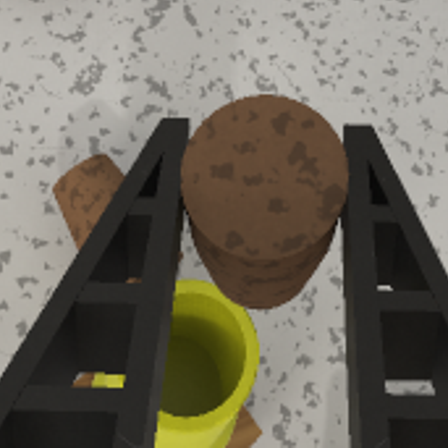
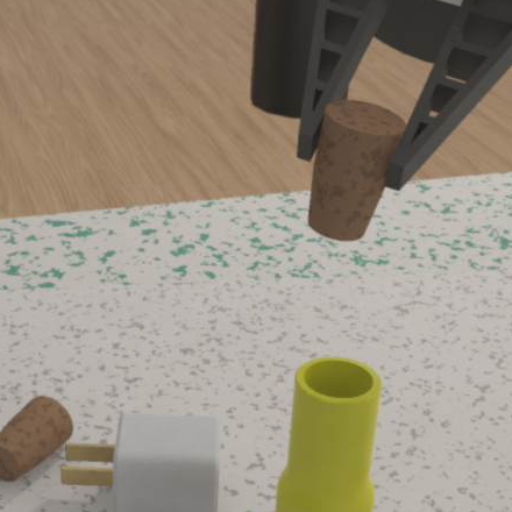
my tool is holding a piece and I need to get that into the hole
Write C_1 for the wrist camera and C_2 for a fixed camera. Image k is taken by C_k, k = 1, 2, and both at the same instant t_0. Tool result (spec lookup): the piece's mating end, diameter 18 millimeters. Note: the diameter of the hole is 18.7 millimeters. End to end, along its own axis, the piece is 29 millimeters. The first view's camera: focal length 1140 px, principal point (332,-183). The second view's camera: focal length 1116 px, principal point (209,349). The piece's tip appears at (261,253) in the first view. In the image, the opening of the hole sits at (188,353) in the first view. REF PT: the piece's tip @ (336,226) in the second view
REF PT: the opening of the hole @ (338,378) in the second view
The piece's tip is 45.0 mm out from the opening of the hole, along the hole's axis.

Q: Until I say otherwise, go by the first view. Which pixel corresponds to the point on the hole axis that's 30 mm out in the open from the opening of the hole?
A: (213,303)

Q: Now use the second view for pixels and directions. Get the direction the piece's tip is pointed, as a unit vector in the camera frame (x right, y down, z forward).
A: [-0.17, 0.81, 0.56]

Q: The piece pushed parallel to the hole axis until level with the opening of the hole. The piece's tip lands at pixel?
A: (320,380)

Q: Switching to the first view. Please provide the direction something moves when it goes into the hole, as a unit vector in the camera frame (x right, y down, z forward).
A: [-0.21, 0.60, 0.77]

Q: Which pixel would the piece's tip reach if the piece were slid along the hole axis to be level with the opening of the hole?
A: (215,335)

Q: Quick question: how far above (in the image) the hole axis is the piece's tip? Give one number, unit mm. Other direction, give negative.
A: 2.8

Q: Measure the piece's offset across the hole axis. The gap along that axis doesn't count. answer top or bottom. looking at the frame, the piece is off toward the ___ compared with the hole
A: top

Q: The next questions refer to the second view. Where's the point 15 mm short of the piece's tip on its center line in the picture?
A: (351,171)

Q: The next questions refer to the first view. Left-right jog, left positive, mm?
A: 4.2 mm

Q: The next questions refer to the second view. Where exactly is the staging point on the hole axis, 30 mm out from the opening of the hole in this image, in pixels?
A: (349,279)

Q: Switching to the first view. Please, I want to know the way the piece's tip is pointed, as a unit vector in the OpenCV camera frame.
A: [-0.06, 0.61, 0.79]

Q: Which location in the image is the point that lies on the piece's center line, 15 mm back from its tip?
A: (263,215)
